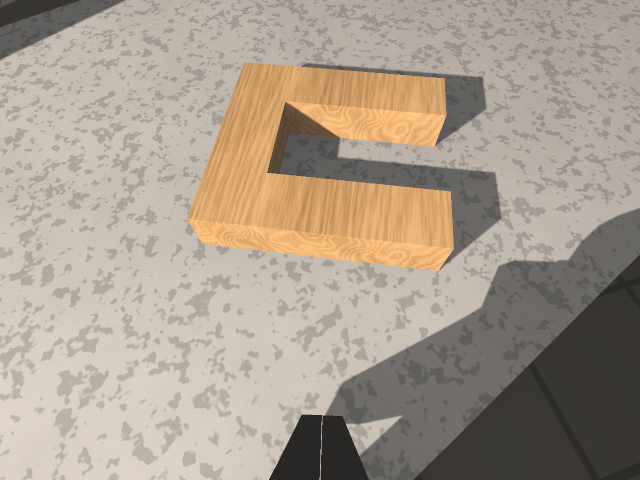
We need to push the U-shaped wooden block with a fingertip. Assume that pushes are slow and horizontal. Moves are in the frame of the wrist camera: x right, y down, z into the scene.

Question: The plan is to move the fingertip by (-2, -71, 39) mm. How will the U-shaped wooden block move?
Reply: It slides along with almost no turn.

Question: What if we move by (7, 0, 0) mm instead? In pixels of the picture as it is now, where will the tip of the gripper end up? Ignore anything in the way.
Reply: (343, 425)
